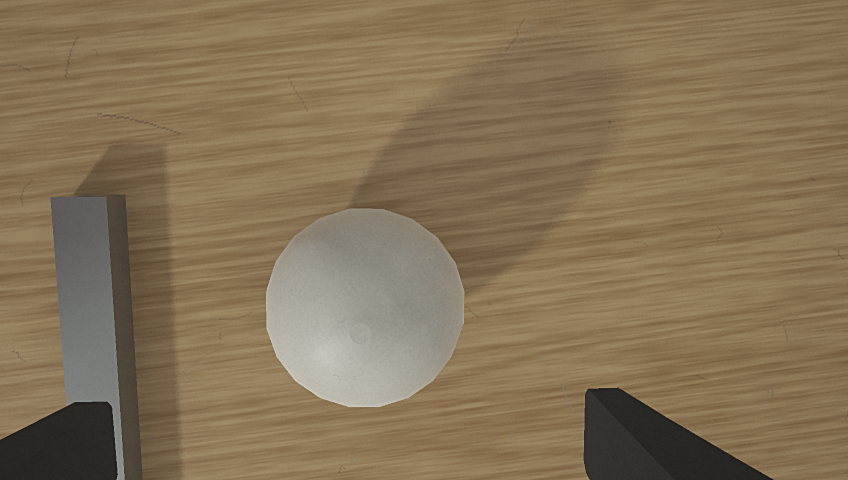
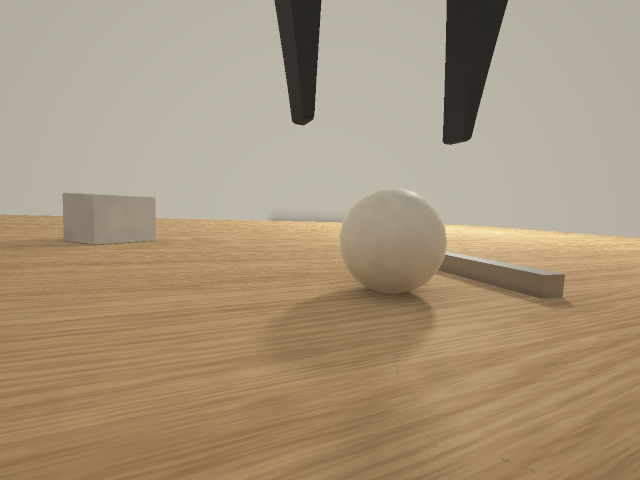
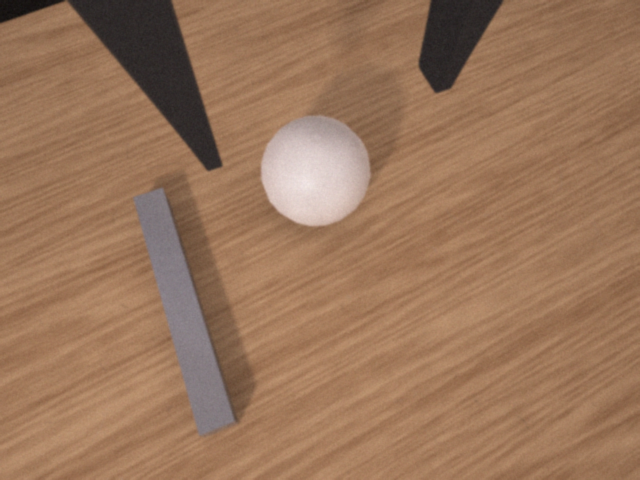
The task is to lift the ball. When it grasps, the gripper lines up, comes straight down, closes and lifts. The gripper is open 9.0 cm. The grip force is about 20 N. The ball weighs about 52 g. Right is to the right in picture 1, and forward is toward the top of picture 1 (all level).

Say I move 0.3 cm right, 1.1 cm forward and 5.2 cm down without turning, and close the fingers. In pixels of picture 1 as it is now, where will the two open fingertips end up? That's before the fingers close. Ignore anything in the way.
(211, 313) and (542, 306)

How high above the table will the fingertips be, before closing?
3.3 cm

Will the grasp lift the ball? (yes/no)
yes

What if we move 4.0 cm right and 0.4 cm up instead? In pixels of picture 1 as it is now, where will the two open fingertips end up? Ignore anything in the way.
(325, 446) and (797, 432)

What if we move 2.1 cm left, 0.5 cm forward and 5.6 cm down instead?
(127, 334) and (452, 326)

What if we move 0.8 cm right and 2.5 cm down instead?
(199, 390) and (586, 380)
